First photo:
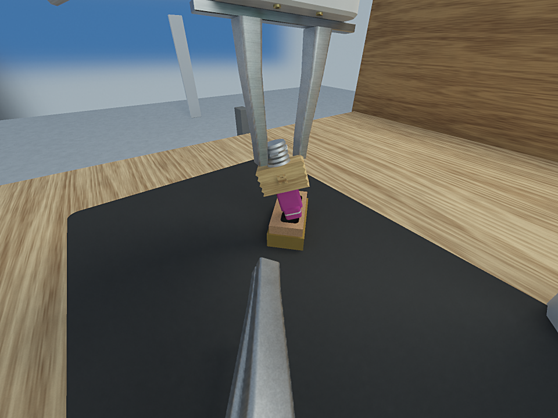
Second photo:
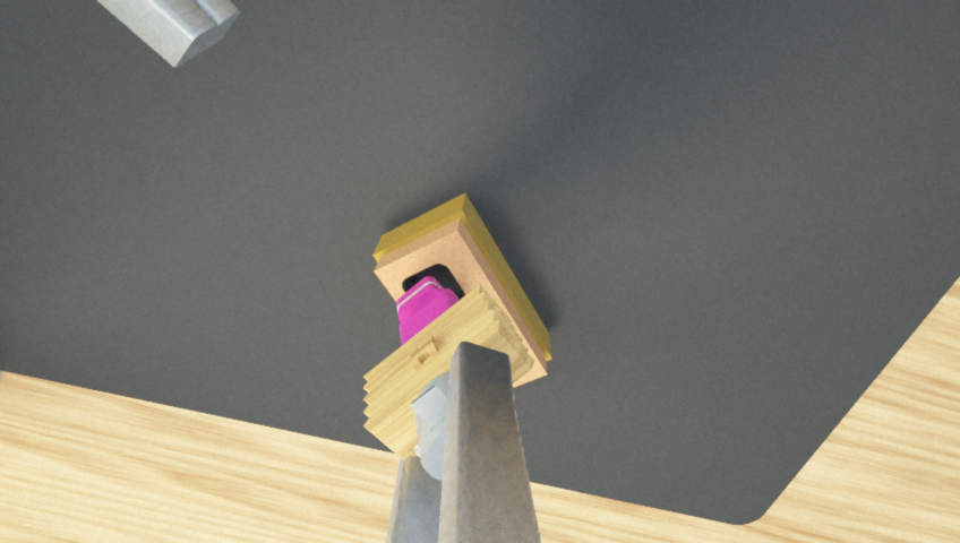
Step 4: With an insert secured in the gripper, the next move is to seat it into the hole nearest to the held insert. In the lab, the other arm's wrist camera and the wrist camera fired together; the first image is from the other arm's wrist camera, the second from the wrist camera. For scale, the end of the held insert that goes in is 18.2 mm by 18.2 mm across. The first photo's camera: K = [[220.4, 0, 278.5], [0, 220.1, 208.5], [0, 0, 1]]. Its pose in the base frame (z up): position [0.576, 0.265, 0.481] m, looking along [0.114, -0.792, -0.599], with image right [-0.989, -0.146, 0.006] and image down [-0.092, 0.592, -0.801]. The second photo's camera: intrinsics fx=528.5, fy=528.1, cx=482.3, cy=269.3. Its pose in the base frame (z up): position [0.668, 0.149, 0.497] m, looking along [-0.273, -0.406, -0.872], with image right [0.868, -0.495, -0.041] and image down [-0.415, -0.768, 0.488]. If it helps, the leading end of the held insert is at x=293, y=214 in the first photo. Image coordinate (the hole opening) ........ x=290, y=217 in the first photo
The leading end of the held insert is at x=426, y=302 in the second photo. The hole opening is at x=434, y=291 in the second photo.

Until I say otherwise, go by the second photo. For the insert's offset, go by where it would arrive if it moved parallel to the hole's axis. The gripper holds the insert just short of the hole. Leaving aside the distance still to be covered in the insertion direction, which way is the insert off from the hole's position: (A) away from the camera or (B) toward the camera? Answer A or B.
A

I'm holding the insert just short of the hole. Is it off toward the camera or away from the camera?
It's off away from the camera.

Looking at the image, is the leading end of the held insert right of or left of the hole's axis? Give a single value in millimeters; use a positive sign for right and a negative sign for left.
-2.0

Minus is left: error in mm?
-2.0 mm

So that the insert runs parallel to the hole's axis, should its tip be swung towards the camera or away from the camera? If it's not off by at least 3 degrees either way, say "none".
Towards

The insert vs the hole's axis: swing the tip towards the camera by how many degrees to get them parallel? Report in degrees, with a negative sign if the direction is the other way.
10.8

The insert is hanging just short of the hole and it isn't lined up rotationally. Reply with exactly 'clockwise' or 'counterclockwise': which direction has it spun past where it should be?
counterclockwise

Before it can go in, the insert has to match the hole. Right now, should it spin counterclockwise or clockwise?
clockwise

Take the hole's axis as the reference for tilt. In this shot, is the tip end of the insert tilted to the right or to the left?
It's tilted to the left.

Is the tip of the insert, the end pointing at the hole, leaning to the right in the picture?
No

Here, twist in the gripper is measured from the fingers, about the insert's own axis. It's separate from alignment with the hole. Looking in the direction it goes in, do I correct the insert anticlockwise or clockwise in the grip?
anticlockwise

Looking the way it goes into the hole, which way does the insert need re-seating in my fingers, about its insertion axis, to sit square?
Counterclockwise
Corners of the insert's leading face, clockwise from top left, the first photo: x=286, y=211, x=301, y=208, x=301, y=217, x=286, y=220
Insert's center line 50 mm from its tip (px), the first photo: x=282, y=175
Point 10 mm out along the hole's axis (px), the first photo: x=290, y=210
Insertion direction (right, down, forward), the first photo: [-0.01, 0.80, 0.60]
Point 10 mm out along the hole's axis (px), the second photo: x=431, y=305
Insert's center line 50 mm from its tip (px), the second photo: x=444, y=371
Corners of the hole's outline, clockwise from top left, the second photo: x=400, y=282, x=442, y=262, x=467, y=300, x=426, y=319
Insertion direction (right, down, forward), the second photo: [0.04, -0.49, 0.87]
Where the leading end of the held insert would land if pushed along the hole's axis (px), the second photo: x=427, y=298
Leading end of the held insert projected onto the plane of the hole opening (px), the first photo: x=293, y=216

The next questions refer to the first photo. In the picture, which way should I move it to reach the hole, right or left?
left

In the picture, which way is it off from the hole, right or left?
right
